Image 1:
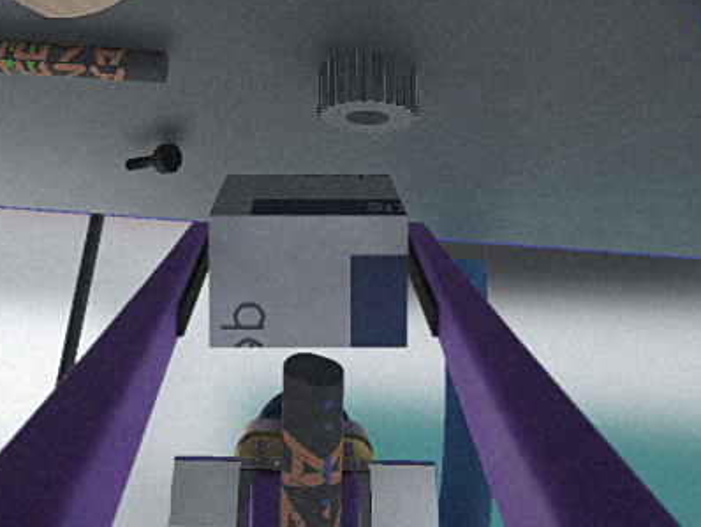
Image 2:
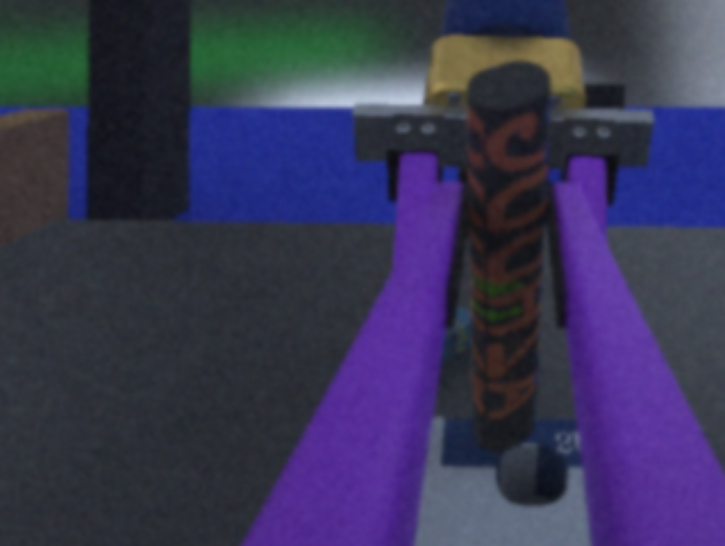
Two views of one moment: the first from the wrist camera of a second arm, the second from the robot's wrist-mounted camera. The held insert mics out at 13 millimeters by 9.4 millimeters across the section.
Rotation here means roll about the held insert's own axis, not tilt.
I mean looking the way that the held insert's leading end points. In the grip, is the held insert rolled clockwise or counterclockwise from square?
counterclockwise

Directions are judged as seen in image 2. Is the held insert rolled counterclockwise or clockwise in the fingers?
counterclockwise
